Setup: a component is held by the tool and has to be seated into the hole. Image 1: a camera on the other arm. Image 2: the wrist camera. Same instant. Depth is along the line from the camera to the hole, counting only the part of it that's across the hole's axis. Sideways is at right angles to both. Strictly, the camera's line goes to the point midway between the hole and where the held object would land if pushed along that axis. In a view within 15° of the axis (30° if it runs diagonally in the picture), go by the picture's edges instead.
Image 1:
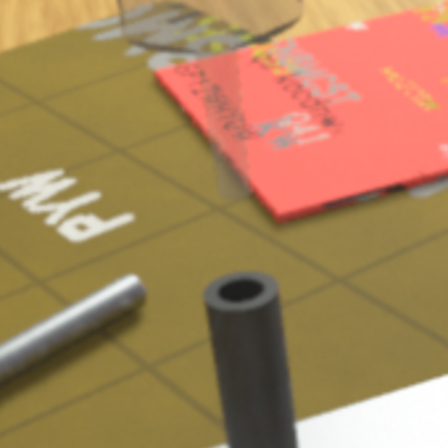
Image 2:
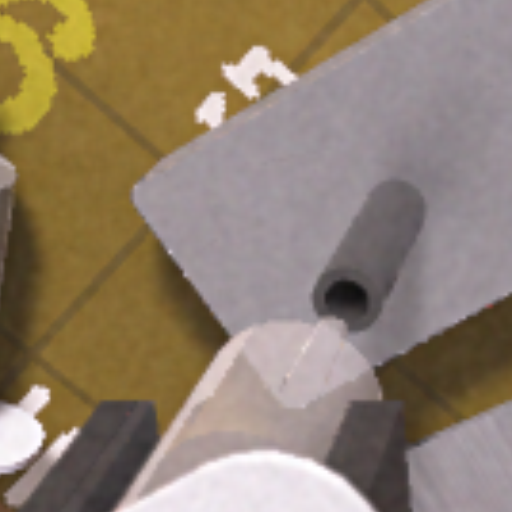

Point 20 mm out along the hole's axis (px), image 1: [218, 134]
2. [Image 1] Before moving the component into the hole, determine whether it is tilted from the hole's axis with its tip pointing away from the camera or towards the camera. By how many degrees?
0°
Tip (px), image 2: [331, 330]
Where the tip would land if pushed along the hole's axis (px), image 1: [248, 286]
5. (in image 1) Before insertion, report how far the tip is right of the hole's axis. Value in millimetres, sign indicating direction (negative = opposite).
1
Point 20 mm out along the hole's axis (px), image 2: [312, 364]
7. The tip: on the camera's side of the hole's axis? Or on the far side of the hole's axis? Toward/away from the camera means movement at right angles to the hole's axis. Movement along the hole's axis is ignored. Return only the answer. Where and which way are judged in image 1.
Far side
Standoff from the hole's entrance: 12 mm
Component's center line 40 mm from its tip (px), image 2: [251, 487]
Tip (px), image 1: [235, 192]
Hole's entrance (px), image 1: [240, 290]
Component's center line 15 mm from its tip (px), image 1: [218, 68]
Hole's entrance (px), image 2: [347, 300]
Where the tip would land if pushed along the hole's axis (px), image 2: [351, 293]
